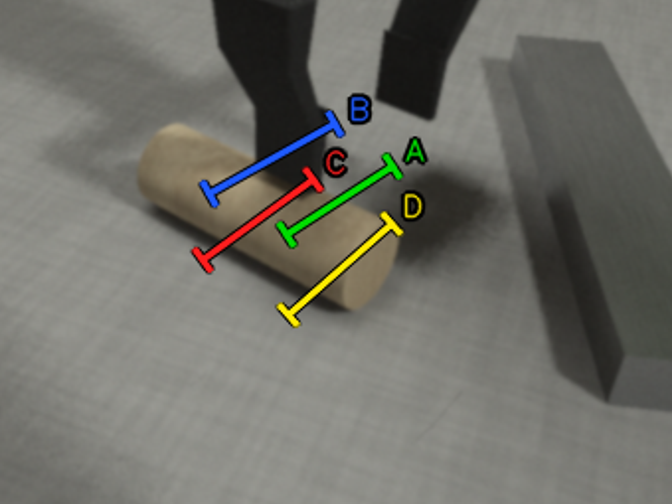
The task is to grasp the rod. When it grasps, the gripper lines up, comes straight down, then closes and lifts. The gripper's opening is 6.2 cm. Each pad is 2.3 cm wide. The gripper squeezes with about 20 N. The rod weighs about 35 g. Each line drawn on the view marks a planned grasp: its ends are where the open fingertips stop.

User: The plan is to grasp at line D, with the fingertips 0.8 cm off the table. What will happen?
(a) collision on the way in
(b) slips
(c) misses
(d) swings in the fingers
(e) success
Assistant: e
